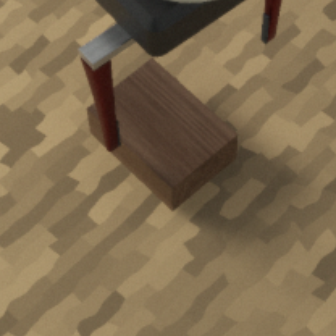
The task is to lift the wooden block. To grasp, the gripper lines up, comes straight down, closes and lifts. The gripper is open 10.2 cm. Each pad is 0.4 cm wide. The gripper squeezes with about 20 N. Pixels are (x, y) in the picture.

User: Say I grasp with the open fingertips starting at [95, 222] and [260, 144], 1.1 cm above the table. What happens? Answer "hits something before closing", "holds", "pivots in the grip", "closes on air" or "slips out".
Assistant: slips out
